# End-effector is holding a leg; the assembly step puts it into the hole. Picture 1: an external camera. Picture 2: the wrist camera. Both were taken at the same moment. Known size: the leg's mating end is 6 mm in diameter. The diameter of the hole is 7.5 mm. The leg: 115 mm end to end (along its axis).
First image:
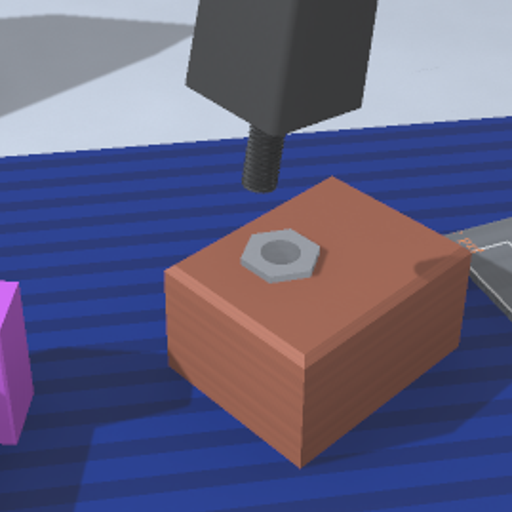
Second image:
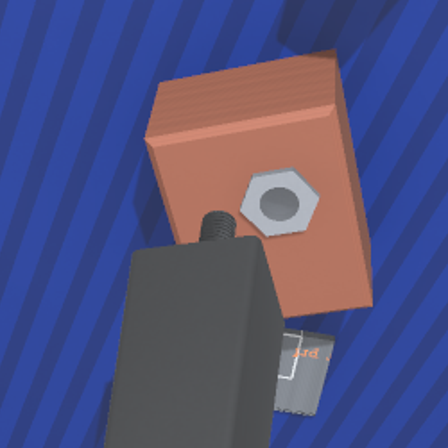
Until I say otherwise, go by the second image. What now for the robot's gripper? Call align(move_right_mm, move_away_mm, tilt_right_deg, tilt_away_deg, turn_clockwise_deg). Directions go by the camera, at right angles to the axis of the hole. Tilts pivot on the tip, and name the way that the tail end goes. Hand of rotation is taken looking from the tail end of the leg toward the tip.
align(10.2, 10.0, 0, -8, 0)
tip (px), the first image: (258, 184)
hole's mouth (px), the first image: (280, 252)
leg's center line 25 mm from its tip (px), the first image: (281, 43)
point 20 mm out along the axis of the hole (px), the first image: (283, 161)
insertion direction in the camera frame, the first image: [0.01, 0.85, 0.53]
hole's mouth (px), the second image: (279, 204)
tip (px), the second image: (219, 222)
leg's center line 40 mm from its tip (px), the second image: (194, 404)
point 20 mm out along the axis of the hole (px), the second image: (274, 264)
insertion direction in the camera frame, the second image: [0.12, -0.63, 0.77]
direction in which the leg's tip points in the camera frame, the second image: [0.12, -0.73, 0.67]
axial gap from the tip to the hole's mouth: 24.1 mm
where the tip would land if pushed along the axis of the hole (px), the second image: (229, 152)
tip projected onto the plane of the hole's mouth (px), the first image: (257, 299)
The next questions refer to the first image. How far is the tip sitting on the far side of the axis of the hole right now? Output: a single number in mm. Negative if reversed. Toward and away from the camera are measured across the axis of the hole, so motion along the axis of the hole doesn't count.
-13.8
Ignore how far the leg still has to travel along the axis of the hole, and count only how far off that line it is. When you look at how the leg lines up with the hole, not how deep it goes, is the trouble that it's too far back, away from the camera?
No
